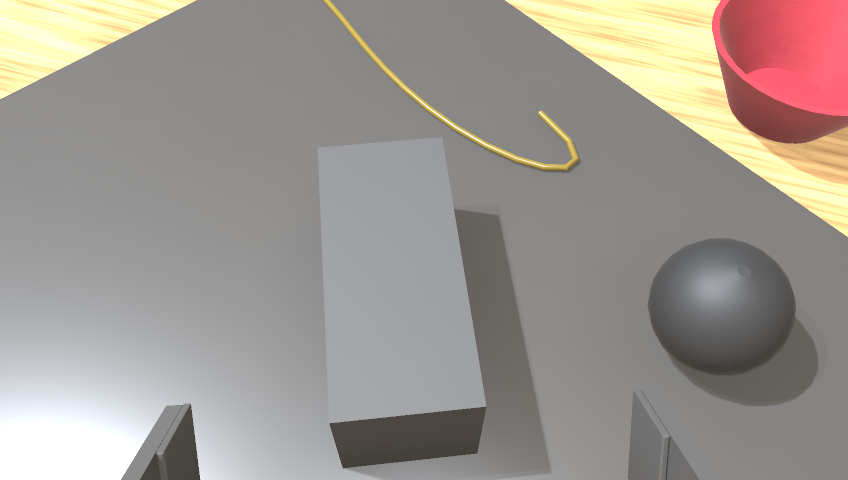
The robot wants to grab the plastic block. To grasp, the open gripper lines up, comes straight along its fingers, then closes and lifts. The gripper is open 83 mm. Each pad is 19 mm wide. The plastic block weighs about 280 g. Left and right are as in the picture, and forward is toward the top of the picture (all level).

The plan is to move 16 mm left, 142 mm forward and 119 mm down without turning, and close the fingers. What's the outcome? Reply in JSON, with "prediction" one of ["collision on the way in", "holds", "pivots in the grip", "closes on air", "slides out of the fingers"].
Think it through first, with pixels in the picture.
Open fingertips: (285, 209) and (477, 204)
Their height above the table: 28 mm
Way in: clear.
The fingers overlap it by 45 mm from their tips.
Width at the pads: 53 mm
Once gripped, the pads press on it head-on.
Weight: about 280 g
Center of mass: (394, 295)
The pads can hold that.
Answer: {"prediction": "holds"}

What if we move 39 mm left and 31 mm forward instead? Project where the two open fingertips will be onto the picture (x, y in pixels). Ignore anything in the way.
(37, 306) and (426, 295)

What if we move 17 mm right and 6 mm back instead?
(282, 479) and (724, 463)

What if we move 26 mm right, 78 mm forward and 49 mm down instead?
(367, 247) and (639, 239)

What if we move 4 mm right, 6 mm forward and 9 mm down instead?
(234, 432) and (634, 418)
